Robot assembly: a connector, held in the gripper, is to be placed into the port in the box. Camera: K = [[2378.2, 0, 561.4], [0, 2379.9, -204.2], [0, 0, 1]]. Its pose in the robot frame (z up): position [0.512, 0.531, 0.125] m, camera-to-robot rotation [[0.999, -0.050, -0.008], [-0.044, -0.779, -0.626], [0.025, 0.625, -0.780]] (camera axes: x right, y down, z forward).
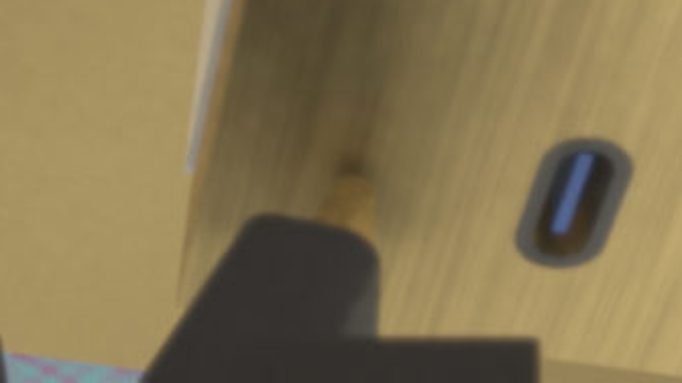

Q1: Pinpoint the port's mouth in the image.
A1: (572,204)
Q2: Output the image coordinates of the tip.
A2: (353,234)
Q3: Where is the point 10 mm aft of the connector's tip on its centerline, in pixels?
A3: (292,339)
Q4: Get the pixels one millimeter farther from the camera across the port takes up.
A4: 11.9
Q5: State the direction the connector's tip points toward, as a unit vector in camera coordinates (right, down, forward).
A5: [0.24, -0.38, 0.89]
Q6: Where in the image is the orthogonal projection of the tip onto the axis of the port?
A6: (573,221)
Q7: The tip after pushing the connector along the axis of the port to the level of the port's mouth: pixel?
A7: (354,217)
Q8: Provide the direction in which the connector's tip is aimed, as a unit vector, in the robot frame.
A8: [0.26, -0.27, -0.93]
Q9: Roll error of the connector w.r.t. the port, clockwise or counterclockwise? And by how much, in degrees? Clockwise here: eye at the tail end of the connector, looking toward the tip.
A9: counterclockwise, 12 deg
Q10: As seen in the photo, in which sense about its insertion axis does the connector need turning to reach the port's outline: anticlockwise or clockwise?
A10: clockwise
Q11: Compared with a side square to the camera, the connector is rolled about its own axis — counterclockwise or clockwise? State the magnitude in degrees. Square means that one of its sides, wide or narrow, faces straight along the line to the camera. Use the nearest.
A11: counterclockwise, 23 deg
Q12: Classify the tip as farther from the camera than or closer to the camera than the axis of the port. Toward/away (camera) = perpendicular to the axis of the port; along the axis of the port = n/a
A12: farther
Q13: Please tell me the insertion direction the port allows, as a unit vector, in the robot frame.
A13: [0.00, 0.00, -1.00]
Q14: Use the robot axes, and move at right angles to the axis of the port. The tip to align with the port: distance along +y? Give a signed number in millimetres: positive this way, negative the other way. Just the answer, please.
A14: +0.2
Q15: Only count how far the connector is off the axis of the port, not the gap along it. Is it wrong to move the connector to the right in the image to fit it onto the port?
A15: No
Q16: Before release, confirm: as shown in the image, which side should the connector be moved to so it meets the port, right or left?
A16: Right
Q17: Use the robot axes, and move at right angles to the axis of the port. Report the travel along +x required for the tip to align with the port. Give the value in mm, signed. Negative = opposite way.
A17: +12.4
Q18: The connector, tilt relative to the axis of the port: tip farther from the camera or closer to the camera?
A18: farther
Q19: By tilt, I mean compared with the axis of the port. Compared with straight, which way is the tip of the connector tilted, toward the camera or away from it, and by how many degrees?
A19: Away from the camera, 15°
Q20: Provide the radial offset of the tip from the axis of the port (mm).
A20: 12.4 mm
